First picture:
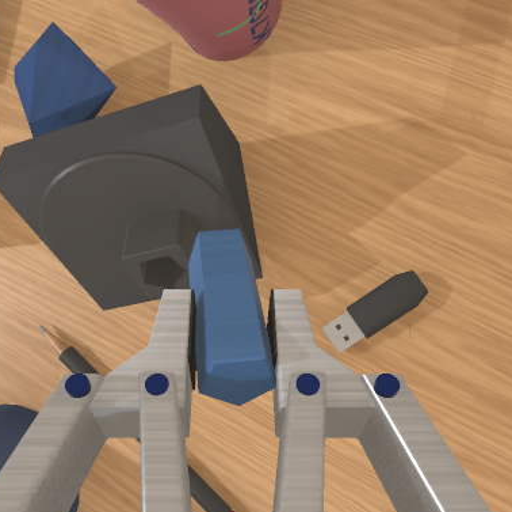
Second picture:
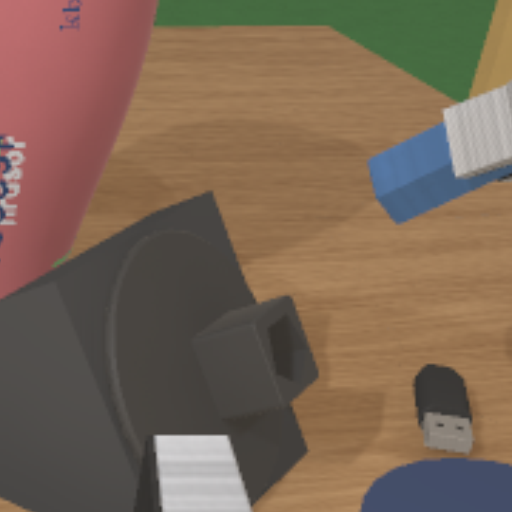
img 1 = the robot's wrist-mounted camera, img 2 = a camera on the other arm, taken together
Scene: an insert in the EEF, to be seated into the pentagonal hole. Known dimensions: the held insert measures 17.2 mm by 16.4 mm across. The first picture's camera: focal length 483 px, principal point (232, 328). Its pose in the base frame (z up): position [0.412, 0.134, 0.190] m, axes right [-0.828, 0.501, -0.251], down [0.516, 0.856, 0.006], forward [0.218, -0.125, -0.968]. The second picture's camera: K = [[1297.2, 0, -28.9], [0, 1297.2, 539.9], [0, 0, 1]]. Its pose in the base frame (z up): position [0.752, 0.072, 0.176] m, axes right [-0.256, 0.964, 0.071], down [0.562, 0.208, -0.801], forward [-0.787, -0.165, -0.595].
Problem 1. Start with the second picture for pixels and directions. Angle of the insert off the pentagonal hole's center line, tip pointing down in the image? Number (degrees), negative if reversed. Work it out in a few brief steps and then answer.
Tip at (383, 190)
10 mm back along its center line: (423, 171)
If it were straight, that would be at (423, 177)
The difference has a component of 5.6 px up in the image
At about 4.3 px/mm, that's 5.6 / 4.3 = 1.3 mm
Its tail end leans asin(1.3 / 10) = 7° that way, so its tip points down in the image
Final answer: 7
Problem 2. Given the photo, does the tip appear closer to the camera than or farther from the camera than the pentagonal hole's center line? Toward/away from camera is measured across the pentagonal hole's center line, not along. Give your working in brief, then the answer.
The second picture: tip at (383, 190), pentagonal hole at (287, 349)
The first picture: tip at (219, 252), pentagonal hole at (163, 273)
Let g be the gap along the axis, d the offset away from the second picture's camera, and s the offset downward in the second picture
s ≈ -29.9 mm
In the second picture it looks 30.3 mm out along the axis: 0.87 g + 0.49 d + 0.03 s = 30.3
In the first picture it looks 14.2 mm across the axis (right is positive): 0.95 d + 0.31 s = 14.2
Solving: g = 21.9 mm, d = 24.7 mm
Final answer: farther
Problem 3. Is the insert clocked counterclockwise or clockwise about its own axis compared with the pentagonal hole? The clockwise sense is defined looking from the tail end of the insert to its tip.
clockwise
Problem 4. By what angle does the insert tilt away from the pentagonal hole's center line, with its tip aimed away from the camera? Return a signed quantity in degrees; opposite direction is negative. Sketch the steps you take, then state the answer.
Tip at (383, 190)
10 mm back along its center line: (423, 171)
If it were straight, that would be at (423, 177)
The difference has a component of 2.3 px farther from the camera
At about 1.74 px/mm, that's 2.3 / 1.74 = 1.3 mm
Its tail end leans asin(1.3 / 10) = 7° that way, so its tip points closer to the camera
Final answer: -7
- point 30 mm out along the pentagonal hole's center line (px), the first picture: (155, 345)
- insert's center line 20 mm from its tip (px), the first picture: (227, 302)
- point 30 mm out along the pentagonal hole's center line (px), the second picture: (404, 319)
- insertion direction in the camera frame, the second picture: [-0.71, 0.13, 0.70]
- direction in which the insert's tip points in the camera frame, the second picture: [-0.74, 0.28, 0.61]
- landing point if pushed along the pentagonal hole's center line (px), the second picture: (304, 217)
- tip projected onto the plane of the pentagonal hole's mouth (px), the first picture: (220, 198)
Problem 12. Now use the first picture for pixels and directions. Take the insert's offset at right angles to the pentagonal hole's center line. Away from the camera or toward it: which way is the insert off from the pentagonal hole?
toward
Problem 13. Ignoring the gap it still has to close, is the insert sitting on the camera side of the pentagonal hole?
Yes
